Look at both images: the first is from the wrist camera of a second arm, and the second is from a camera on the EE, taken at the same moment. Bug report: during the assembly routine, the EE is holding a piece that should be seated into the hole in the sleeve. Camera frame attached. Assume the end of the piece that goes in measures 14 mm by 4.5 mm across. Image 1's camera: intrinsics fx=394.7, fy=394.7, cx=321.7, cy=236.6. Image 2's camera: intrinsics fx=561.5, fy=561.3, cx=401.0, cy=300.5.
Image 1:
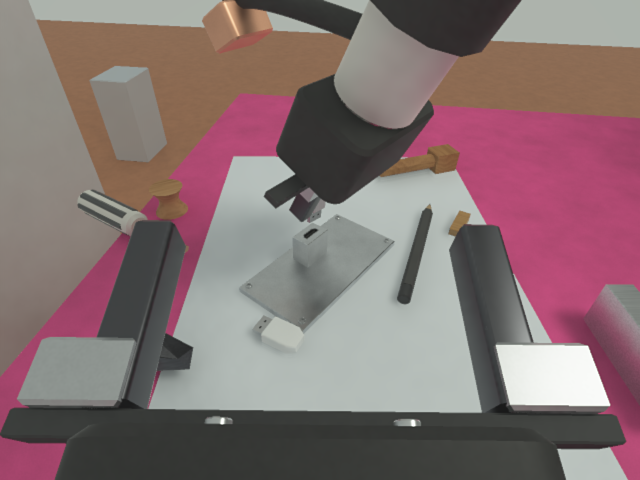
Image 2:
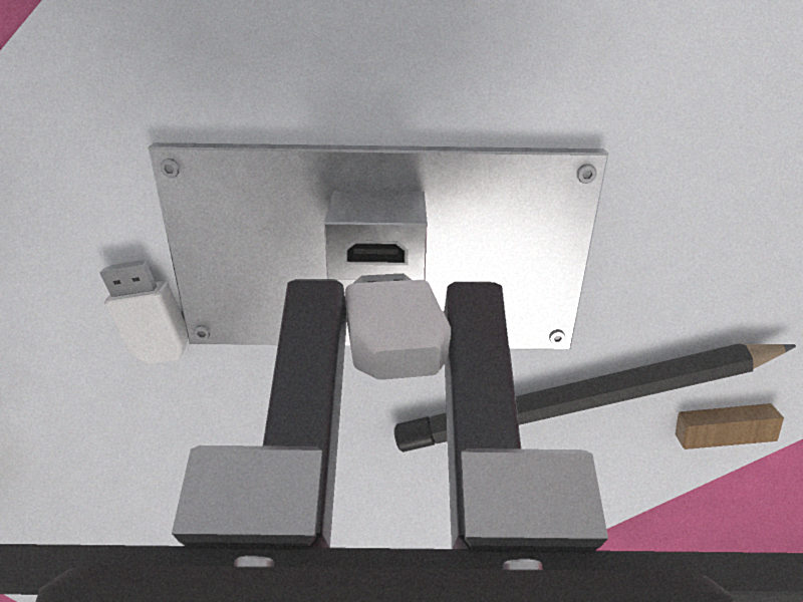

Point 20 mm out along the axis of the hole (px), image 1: (310, 213)
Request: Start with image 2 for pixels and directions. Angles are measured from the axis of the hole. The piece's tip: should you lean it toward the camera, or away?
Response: toward
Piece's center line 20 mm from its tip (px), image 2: (395, 324)
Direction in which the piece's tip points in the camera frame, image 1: [-0.07, 0.86, 0.50]
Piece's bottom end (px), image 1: (313, 219)
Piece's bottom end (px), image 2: (382, 282)
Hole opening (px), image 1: (310, 233)
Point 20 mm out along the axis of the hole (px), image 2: (371, 291)
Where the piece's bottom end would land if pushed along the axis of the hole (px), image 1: (313, 232)
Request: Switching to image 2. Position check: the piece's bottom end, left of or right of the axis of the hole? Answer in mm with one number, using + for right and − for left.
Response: 2
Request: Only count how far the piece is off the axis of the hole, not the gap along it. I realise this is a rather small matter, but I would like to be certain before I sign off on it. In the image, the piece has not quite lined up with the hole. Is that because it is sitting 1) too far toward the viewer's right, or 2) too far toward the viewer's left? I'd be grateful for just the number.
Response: 1
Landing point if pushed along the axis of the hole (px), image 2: (384, 258)
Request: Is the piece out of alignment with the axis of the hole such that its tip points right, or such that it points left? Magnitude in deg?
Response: 9° left
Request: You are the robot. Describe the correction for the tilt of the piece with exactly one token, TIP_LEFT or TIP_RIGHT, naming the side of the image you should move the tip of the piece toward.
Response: TIP_RIGHT
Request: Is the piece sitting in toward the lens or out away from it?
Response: out
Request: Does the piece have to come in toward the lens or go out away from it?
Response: in
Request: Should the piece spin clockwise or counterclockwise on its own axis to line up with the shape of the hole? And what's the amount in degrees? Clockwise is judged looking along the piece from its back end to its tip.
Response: 0°
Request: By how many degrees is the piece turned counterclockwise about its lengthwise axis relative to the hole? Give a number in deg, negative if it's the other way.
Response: 0
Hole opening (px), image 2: (375, 252)
